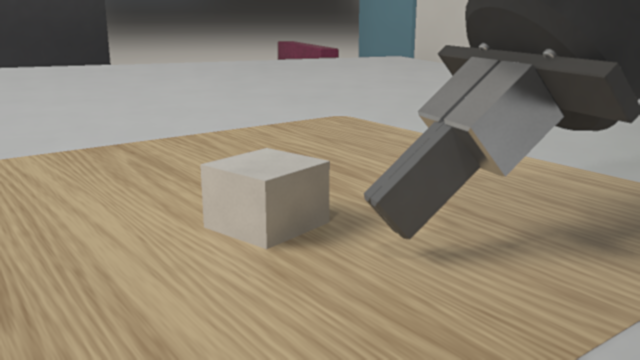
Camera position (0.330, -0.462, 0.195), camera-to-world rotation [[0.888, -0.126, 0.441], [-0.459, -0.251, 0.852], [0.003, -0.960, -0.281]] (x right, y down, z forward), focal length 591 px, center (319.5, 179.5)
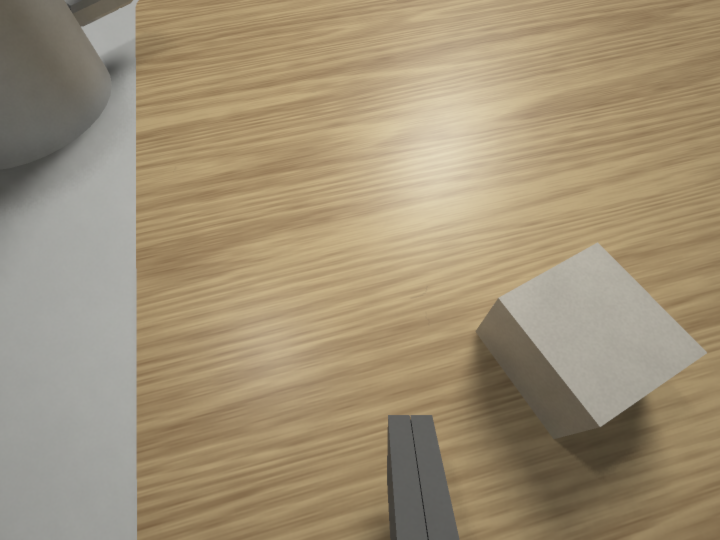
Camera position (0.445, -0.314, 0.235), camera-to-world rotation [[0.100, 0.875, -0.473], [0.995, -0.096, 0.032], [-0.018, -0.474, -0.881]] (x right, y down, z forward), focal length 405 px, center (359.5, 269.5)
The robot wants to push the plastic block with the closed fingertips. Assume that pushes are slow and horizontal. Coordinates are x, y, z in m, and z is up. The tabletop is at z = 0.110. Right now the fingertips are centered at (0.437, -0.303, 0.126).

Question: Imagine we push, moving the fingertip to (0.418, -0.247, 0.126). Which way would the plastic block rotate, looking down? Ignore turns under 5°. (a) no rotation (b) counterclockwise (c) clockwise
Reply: b

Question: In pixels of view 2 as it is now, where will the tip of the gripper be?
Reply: (599, 348)

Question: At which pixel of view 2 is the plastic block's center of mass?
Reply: (575, 340)
